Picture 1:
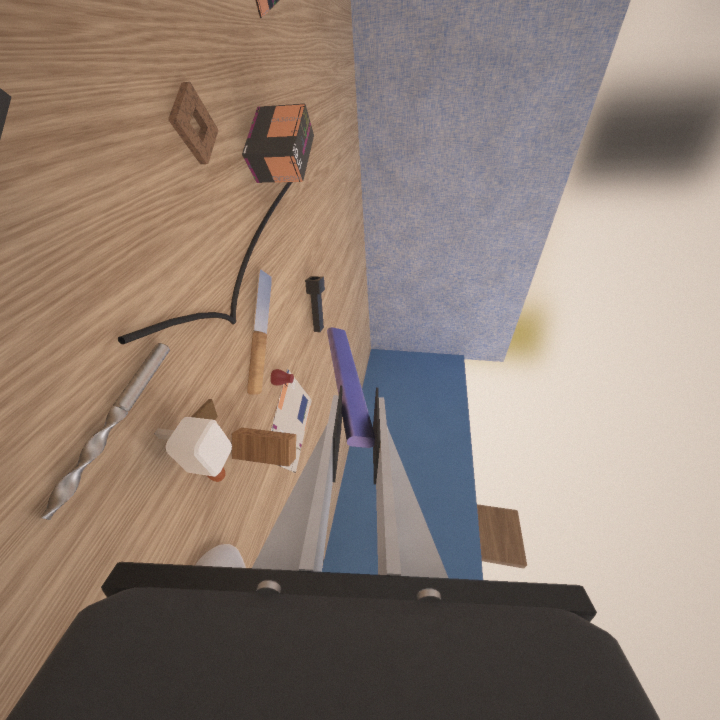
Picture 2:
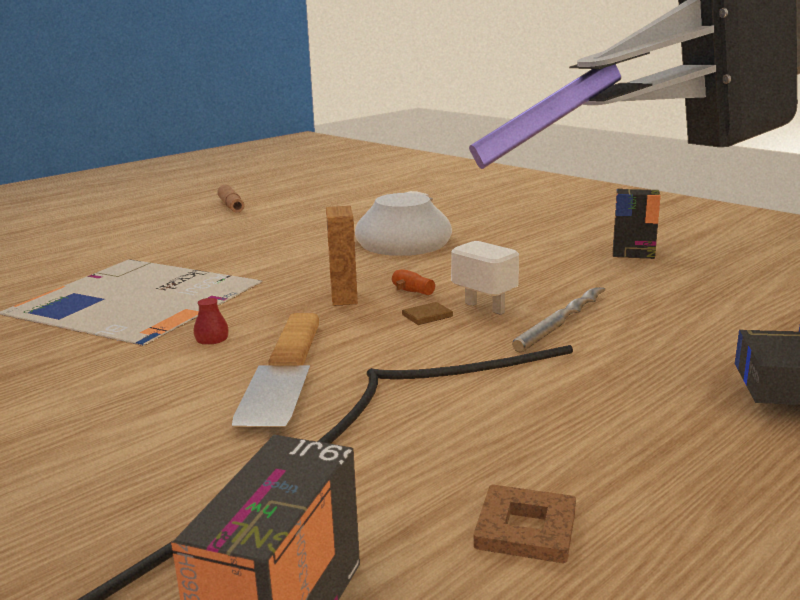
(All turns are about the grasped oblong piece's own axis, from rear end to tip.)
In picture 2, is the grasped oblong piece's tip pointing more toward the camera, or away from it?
toward
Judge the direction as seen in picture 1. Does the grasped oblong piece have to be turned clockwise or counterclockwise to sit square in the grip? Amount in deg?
16 degrees counterclockwise
